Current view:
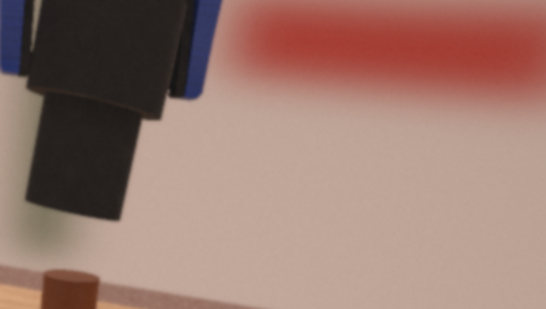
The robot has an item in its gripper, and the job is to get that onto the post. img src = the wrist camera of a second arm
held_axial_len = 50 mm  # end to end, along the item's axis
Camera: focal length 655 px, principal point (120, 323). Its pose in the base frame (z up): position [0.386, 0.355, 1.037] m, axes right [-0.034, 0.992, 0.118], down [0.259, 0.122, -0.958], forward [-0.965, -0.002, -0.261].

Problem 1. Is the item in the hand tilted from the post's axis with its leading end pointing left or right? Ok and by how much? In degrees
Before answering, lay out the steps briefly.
Leading end at (72, 210)
30 mm back along its center line: (98, 81)
If it were straight, that would be at (85, 78)
The difference has a component of 13.4 px right
At about 4.39 px/mm, that's 13.4 / 4.39 = 3.1 mm
Its rear end leans asin(3.1 / 30) = 6° that way, so its leading end points left
=> Left, 6 deg
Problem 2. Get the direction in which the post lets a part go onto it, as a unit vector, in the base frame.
[0.00, 0.00, -1.00]
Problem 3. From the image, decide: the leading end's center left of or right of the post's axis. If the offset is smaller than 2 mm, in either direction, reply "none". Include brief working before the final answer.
Leading end at (72, 210), post at (71, 275)
Gap along the axis ≈ 16.5 mm
Pushed straight on, it lands at (66, 277)
Its miss has a component of 5.5 px left
Scale that way ≈ 4.04 px/mm
Offset = 5.5 / 4.04 = 1.4 mm
=> none
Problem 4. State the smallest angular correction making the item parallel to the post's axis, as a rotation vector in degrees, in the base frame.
[6, 3, 0]
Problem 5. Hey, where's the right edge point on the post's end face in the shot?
(100, 278)
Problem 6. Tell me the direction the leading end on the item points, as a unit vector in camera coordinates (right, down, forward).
[-0.22, 0.95, 0.22]
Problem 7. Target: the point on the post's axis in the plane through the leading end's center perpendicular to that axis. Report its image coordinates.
(78, 209)
